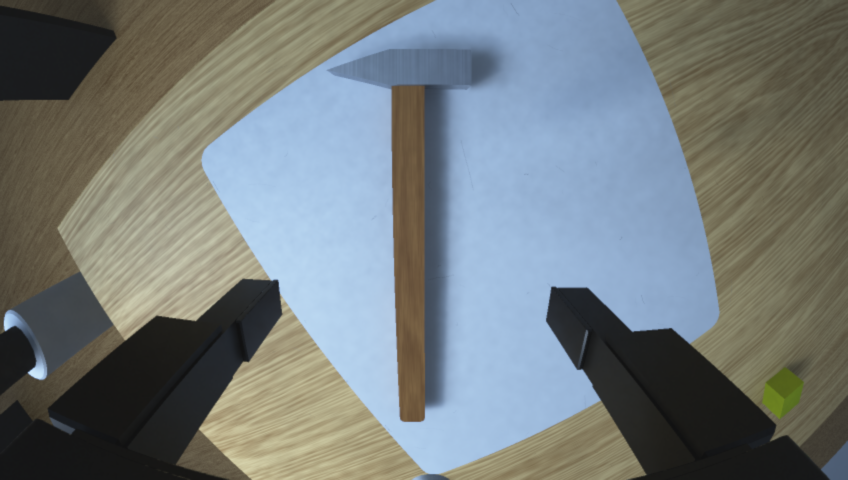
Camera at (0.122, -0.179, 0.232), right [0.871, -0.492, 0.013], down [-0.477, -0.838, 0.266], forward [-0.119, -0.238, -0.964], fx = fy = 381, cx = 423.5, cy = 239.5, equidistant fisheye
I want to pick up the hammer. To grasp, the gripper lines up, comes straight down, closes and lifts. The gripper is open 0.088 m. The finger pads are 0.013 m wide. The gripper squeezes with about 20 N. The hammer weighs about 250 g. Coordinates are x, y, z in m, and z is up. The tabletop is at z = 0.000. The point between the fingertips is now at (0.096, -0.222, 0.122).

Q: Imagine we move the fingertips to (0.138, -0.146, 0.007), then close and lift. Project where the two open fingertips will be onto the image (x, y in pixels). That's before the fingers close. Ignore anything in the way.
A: (339, 77) and (489, 80)

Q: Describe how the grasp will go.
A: A finger hits the hammer on the way in.

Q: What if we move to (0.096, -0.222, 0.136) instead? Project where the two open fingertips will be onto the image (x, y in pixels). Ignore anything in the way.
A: (265, 316) and (562, 323)

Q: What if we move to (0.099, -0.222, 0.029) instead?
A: (342, 226) and (500, 230)

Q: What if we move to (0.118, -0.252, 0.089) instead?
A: (390, 298) and (591, 299)

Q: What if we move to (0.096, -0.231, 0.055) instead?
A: (336, 256) and (512, 261)

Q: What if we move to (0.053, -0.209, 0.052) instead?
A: (251, 257) and (417, 262)

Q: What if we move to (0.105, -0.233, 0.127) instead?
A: (316, 319) and (587, 321)
